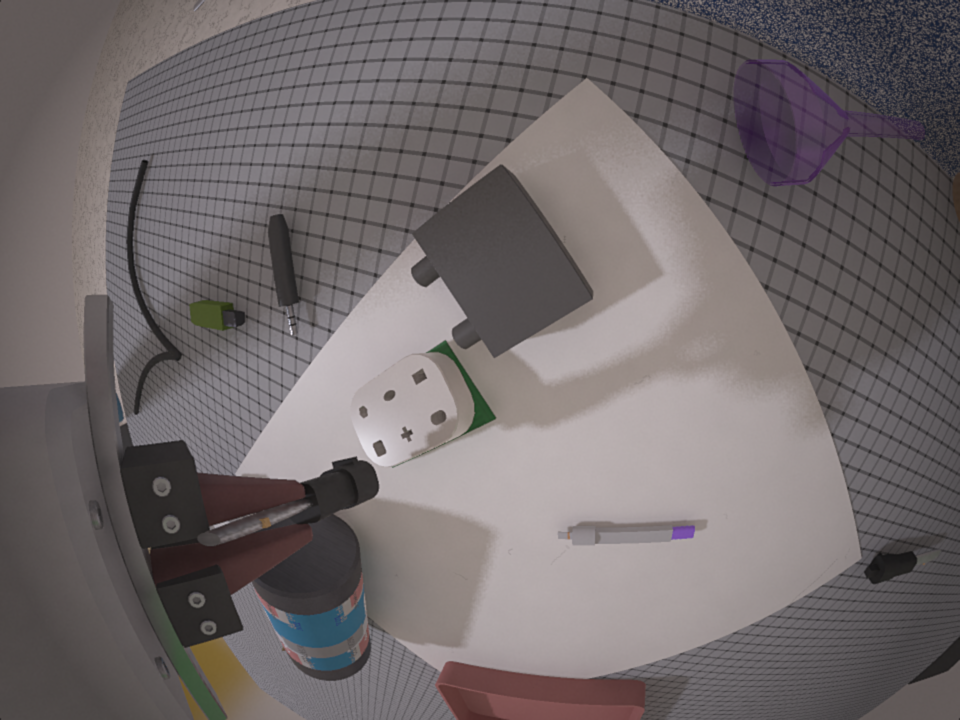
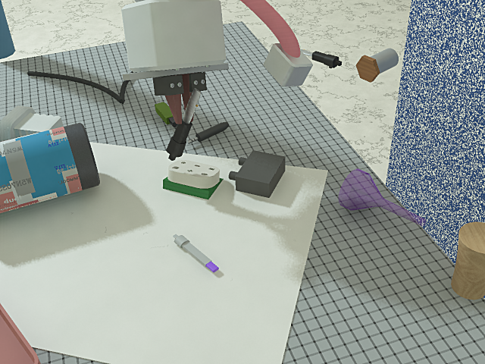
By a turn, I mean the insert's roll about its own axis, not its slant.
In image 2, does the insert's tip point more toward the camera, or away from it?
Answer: away
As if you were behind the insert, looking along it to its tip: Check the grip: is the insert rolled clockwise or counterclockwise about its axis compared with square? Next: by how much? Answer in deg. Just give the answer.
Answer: 14 degrees counterclockwise
